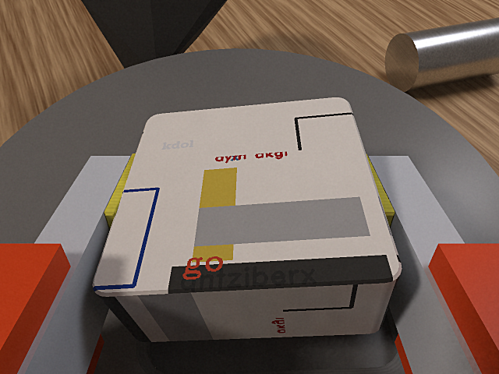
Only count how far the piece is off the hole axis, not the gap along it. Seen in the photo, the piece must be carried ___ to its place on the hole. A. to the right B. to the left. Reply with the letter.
A

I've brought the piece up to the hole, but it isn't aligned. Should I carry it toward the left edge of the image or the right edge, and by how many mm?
The right edge, 3.7 mm

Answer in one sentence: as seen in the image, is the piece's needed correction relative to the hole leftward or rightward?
Its needed correction is rightward.

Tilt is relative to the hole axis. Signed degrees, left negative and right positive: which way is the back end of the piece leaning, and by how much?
-7°

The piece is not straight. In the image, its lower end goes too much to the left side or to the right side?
right

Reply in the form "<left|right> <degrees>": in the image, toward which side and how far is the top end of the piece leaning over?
left 7

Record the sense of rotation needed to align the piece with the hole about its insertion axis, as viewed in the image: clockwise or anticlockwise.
anticlockwise

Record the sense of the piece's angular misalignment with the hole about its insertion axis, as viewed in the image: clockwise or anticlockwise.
clockwise

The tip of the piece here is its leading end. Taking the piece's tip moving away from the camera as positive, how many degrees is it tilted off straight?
-7°

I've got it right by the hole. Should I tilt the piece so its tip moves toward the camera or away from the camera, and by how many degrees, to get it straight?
Tip away from the camera, 7°

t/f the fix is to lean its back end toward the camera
true
